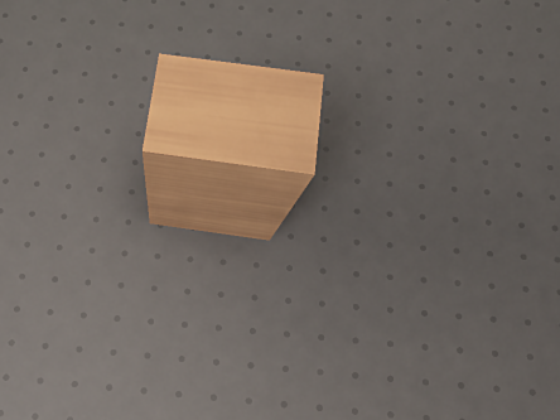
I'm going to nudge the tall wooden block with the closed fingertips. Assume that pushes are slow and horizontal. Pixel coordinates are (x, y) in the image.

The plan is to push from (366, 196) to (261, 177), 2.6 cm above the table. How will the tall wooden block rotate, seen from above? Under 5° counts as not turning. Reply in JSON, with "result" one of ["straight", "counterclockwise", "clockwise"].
{"result": "straight"}
